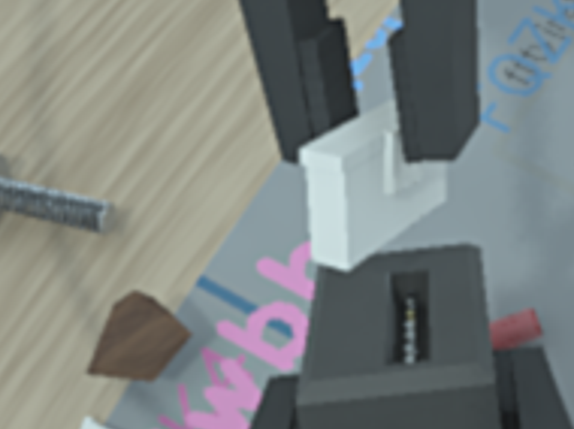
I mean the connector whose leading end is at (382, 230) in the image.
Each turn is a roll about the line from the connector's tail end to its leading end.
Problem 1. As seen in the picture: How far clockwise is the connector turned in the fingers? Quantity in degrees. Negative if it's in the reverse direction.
15
